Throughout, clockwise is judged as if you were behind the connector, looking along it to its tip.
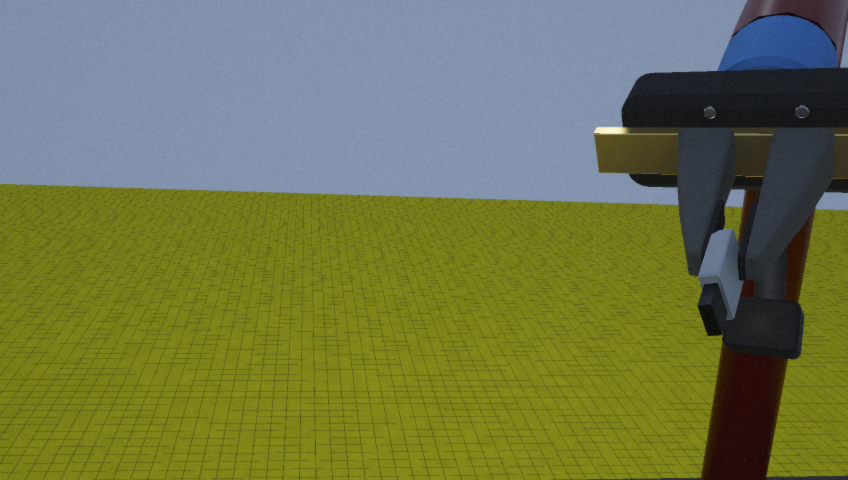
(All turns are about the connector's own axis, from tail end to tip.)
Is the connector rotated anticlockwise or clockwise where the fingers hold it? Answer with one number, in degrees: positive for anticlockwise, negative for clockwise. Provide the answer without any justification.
-13
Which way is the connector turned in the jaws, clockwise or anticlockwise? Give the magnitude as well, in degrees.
Clockwise, 13°
